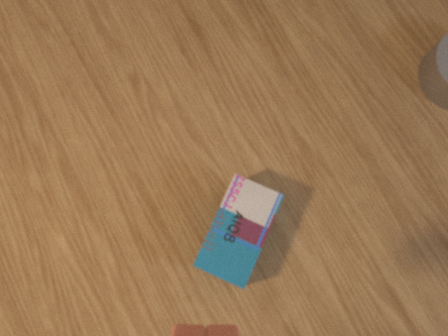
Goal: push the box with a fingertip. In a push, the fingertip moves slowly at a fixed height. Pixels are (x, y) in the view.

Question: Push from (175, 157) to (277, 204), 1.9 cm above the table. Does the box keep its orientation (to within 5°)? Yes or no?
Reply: No
